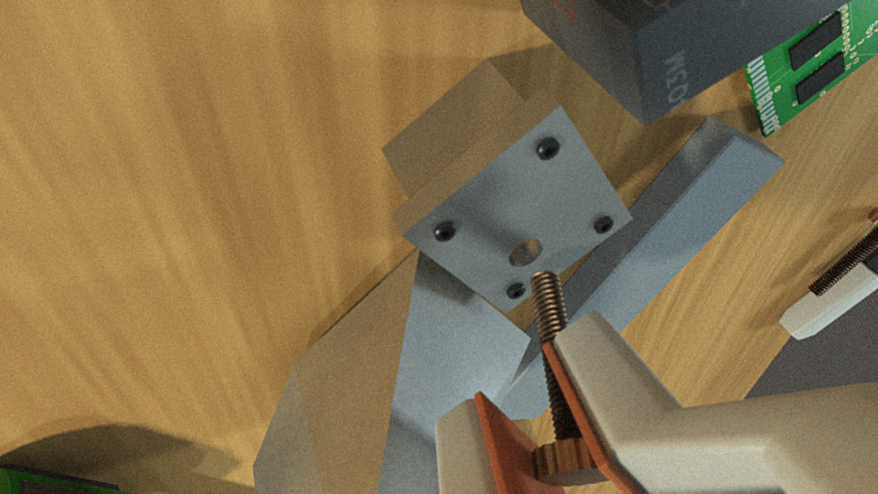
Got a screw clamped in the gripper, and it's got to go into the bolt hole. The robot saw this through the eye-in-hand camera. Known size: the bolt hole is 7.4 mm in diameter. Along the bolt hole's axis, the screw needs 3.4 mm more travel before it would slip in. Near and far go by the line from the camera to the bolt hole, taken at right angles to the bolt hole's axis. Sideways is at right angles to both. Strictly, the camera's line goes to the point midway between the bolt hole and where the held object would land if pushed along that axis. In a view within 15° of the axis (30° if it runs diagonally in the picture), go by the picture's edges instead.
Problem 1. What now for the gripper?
Tilt the screw's rear end 21 deg right, pivoting on its leading end. Shift the screw 5 mm toward the camera. Then guide it straight in.
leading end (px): [544, 276]
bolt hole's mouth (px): [526, 253]
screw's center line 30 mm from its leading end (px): [570, 429]
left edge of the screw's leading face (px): [530, 280]
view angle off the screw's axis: 62 deg
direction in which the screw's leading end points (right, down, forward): [-0.06, -0.85, 0.53]
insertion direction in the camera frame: [-0.37, -0.68, 0.64]
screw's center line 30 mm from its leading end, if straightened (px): [631, 404]
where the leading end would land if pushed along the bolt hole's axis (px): [536, 264]
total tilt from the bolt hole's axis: 21 deg
